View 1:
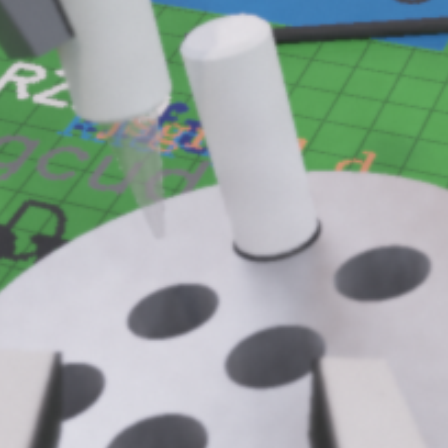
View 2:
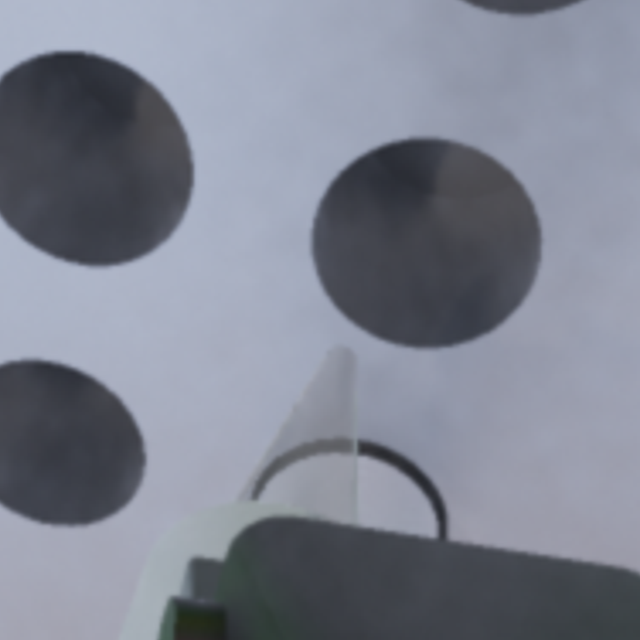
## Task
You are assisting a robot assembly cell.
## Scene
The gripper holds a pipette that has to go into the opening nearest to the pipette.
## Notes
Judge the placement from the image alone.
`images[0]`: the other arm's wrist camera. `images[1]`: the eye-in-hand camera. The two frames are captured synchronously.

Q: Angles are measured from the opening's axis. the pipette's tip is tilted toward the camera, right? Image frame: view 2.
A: yes

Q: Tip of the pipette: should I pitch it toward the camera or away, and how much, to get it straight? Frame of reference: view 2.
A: Away, 2.6°

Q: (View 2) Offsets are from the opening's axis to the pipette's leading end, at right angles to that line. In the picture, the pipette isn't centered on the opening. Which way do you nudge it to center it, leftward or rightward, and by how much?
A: Rightward, 3 mm
